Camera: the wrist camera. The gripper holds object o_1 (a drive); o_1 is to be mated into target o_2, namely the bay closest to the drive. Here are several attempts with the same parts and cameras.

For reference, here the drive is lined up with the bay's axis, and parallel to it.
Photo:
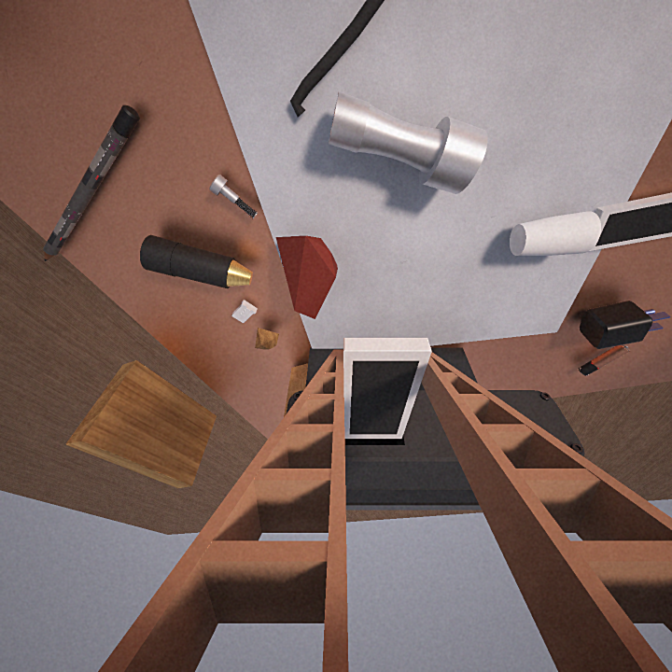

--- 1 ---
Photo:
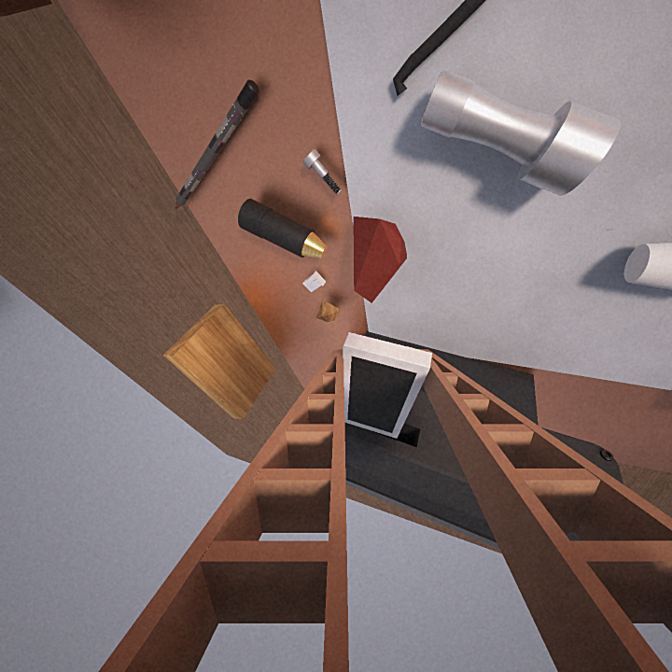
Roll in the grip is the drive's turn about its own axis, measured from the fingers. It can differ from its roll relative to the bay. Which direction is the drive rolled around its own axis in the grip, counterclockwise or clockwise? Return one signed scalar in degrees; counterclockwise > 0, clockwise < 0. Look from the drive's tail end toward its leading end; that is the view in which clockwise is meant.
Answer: -18
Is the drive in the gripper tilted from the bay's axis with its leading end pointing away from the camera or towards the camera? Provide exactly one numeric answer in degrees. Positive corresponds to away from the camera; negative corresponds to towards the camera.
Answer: 2
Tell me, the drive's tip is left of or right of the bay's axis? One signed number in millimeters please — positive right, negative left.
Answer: -8.7
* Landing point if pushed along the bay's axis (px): (369, 424)

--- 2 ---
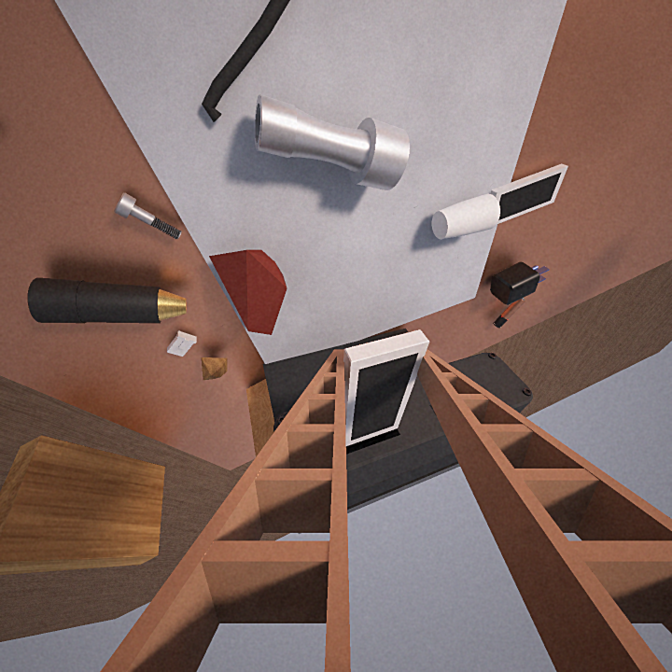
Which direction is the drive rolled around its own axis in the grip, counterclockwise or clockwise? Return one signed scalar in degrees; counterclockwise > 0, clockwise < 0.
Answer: 20
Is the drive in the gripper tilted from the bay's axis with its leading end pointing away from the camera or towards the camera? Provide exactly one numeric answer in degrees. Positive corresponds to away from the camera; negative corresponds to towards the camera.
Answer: 0
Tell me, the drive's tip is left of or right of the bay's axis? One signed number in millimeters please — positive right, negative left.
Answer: 0.1
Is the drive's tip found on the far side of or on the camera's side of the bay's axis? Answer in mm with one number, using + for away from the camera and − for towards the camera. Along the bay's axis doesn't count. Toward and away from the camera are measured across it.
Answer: -0.3
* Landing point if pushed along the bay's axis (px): (368, 436)

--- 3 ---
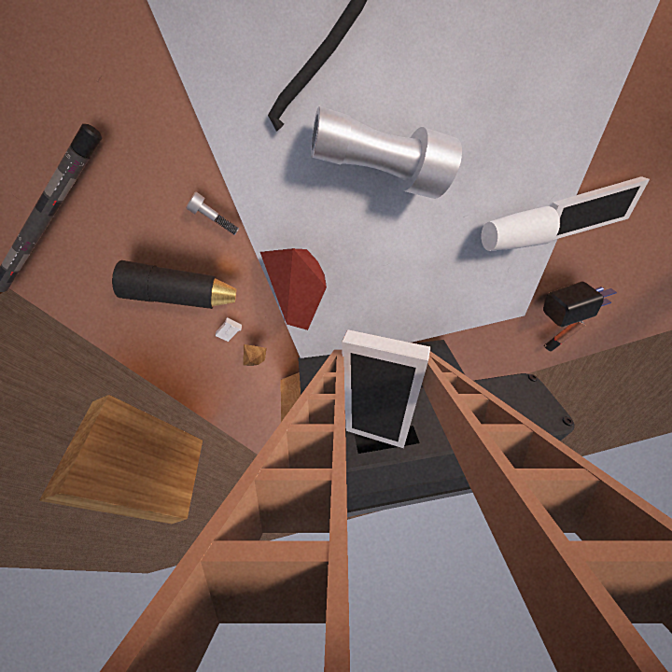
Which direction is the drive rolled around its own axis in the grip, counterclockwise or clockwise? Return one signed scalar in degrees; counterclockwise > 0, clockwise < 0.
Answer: -19
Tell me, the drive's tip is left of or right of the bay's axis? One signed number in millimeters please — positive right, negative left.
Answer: -6.1
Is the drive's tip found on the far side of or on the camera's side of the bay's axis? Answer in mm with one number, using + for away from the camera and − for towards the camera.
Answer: -2.8
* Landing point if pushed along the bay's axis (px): (374, 440)

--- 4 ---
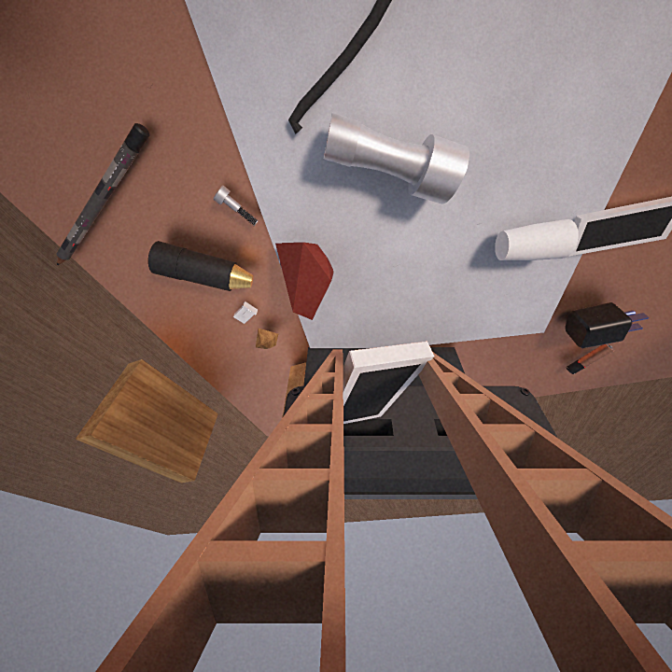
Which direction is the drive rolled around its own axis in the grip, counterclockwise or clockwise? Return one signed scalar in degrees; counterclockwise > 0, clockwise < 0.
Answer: 14
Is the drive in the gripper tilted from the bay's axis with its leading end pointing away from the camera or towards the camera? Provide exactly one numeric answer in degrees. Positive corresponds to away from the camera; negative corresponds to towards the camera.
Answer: 9
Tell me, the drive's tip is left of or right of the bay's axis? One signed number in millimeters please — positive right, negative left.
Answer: -5.7
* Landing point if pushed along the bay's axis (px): (352, 426)

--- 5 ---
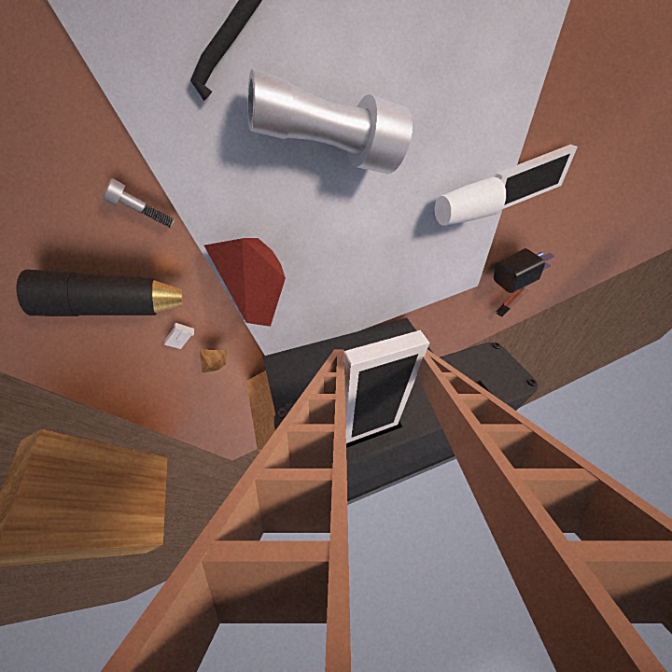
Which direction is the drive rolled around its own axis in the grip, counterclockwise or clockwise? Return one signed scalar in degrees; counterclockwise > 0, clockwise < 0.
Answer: 20
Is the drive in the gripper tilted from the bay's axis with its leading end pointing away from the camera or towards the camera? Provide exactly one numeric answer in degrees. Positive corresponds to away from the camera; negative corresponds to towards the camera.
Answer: 0
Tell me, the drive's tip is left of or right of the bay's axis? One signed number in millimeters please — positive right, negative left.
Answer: -0.3
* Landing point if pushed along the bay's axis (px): (369, 428)

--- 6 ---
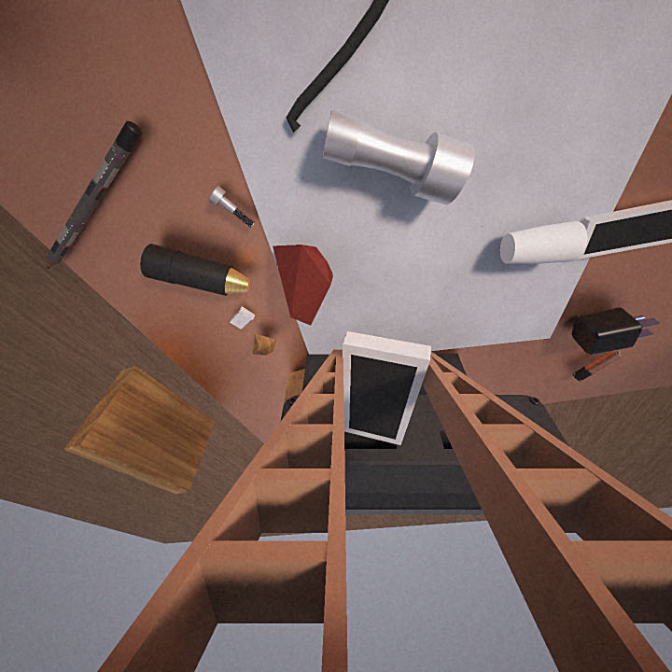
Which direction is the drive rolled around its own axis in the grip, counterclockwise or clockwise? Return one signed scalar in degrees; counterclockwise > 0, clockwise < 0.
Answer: -15
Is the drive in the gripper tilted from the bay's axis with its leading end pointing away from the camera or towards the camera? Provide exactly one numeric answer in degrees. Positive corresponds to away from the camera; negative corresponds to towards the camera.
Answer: 2
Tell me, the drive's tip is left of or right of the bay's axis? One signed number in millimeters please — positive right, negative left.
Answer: 3.7
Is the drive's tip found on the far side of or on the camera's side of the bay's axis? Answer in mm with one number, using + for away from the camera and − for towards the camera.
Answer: 1.0
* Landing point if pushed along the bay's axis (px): (371, 439)

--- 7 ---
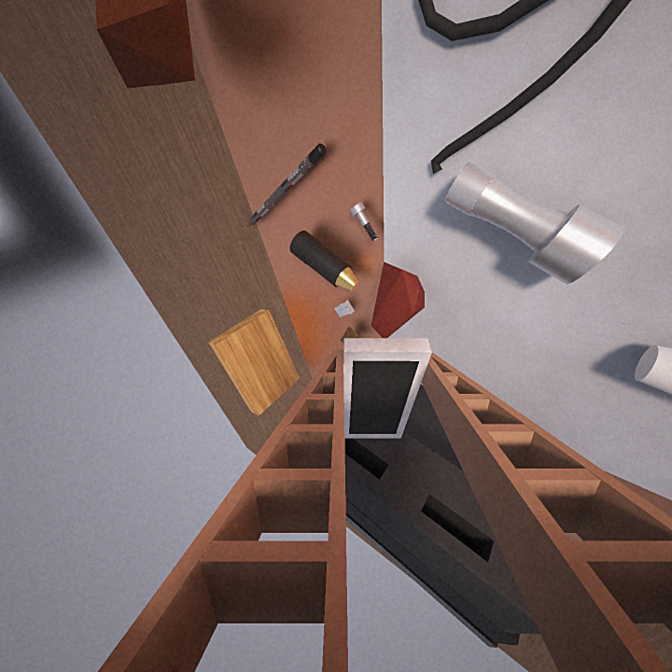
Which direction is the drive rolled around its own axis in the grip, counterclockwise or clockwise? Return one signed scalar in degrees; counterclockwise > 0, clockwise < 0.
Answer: 0
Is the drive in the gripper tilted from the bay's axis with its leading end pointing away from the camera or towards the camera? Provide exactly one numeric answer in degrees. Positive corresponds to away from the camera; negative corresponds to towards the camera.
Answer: 2
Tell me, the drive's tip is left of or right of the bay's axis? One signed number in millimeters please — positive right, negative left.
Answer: 4.0
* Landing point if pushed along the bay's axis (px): (366, 454)
